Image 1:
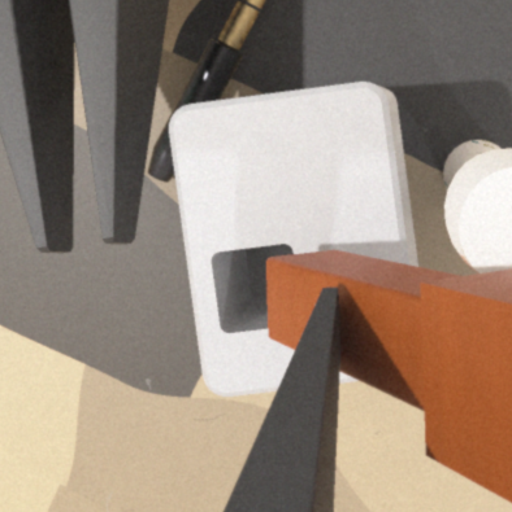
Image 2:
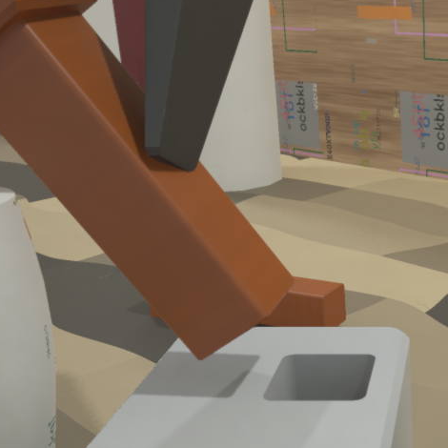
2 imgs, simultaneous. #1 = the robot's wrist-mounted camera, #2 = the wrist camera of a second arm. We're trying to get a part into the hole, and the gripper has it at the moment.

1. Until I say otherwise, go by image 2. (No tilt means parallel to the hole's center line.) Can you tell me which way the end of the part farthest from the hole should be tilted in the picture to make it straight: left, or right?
Right

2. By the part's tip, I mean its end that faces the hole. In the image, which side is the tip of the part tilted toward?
Right

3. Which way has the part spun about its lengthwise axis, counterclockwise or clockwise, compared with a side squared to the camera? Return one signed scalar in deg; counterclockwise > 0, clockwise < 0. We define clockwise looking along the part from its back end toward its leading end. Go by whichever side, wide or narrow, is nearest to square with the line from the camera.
-33

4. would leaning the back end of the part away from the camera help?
no

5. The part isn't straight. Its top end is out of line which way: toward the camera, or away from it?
away

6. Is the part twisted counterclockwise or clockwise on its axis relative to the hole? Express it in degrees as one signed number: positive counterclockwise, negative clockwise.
-6
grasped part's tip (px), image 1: [304, 293]
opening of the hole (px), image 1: [256, 288]
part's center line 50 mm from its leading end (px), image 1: [466, 346]
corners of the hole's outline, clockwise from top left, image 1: [209, 252], [292, 242], [303, 324], [221, 334]
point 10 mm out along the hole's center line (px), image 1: [245, 301]
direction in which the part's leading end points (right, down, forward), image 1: [-0.55, 0.03, 0.84]
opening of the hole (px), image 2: [322, 376]
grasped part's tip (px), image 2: [249, 319]
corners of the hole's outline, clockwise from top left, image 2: [284, 354], [376, 354], [364, 400], [260, 401]
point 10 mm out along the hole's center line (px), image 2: [318, 322]
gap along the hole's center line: 10.6 mm
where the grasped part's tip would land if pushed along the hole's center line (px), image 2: [255, 376]
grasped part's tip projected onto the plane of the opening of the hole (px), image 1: [311, 280]

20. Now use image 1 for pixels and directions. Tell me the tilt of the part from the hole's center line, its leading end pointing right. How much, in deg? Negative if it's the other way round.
-34

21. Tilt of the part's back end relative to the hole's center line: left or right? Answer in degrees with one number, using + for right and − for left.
34

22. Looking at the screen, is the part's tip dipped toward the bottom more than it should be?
Yes

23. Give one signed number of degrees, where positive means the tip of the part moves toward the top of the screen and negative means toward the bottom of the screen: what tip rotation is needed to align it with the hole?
3
